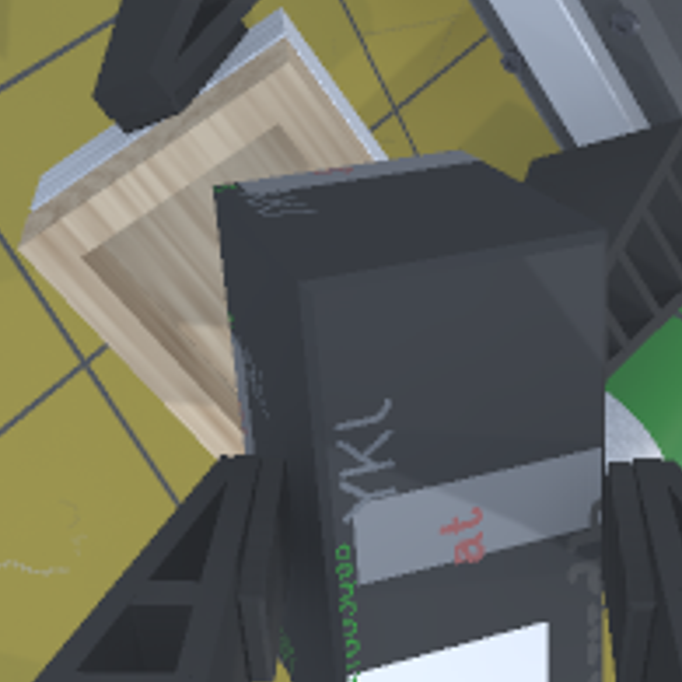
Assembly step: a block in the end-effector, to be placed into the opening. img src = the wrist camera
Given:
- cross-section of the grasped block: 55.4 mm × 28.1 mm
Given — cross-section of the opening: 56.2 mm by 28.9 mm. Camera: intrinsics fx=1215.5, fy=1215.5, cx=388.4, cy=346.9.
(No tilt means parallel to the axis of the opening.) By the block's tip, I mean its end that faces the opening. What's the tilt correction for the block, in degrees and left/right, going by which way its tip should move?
14° right
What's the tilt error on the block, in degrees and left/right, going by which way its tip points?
14° left
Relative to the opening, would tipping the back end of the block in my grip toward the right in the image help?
No
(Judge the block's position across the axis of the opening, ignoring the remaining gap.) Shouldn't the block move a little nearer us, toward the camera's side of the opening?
No
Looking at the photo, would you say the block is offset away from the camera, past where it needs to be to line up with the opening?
No
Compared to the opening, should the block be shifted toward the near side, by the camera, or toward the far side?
Toward the far side, 2.3 mm.
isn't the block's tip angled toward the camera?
no
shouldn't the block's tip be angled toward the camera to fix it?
yes
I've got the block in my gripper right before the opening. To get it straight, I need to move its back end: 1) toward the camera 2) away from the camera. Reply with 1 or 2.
2
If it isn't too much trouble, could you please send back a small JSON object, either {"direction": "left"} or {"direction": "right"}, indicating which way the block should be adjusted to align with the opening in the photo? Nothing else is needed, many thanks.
{"direction": "left"}
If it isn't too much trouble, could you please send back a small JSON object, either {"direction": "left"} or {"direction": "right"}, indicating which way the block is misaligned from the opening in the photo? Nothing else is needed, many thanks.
{"direction": "right"}
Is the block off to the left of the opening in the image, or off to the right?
It's off to the right.
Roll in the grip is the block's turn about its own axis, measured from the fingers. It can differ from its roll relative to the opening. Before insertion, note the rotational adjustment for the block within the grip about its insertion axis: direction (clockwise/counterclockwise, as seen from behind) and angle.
Clockwise, 3°
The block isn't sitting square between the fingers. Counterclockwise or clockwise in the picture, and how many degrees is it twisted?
Counterclockwise, 3°
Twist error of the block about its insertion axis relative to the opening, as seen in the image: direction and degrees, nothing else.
clockwise 31°
